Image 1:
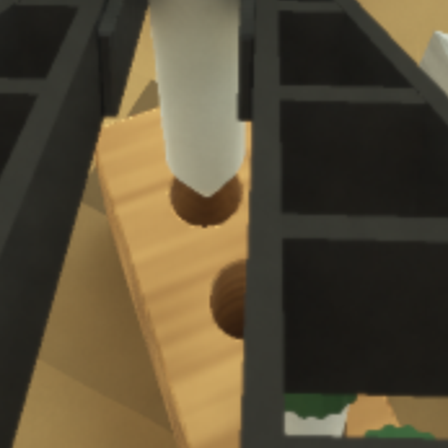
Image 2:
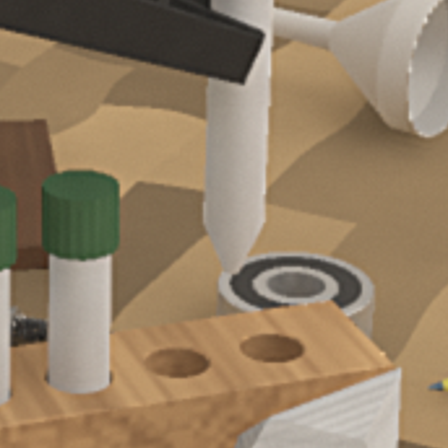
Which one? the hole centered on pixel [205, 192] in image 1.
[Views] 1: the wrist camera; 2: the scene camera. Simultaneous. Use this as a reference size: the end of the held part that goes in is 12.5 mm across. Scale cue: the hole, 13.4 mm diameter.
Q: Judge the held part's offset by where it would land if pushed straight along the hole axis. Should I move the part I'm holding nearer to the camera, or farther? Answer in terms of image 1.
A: I should move it farther.
